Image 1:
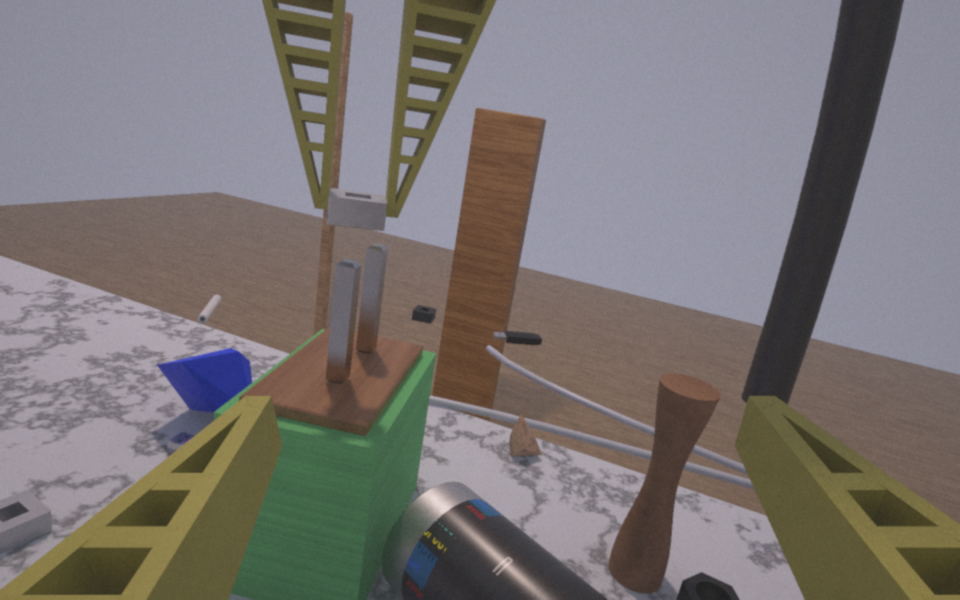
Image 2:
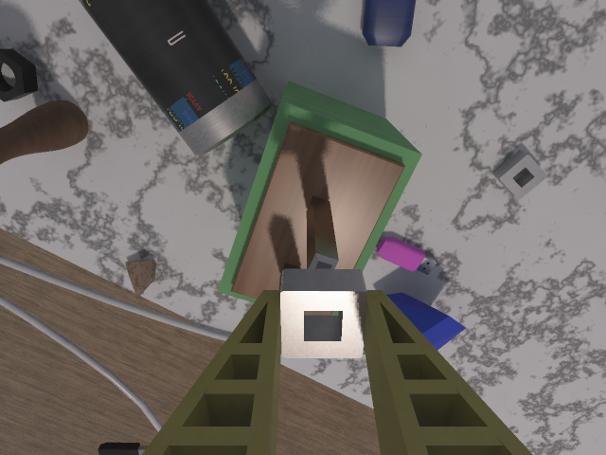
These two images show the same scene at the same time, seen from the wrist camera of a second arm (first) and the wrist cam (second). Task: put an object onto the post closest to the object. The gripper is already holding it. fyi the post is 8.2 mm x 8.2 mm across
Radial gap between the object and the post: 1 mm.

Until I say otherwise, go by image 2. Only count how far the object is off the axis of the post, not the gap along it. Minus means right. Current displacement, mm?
1.1 mm
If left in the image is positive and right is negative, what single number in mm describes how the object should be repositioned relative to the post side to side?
-1.1 mm
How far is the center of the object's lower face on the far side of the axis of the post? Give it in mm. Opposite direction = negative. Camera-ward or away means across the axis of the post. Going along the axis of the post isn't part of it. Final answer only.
0.8
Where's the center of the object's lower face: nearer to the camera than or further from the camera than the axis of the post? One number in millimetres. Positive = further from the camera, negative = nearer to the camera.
0.8
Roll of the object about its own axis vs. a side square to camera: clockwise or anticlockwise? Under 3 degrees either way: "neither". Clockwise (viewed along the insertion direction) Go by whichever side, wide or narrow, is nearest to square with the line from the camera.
clockwise
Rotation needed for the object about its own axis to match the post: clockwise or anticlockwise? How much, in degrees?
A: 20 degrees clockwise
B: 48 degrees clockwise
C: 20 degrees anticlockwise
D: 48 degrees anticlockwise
A
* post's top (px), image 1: (349, 261)
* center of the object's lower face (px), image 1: (355, 222)
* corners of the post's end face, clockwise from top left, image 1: (341, 261), (345, 258), (357, 260), (352, 263)
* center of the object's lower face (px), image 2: (321, 301)
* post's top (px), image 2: (322, 269)
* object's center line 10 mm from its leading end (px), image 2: (322, 323)
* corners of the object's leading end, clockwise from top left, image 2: (282, 268), (362, 268), (357, 331), (283, 331)
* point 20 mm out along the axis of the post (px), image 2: (325, 306)
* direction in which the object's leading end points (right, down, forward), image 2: [0.01, -0.43, 0.90]
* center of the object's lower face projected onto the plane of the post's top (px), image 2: (319, 271)
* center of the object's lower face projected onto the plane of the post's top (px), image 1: (351, 260)
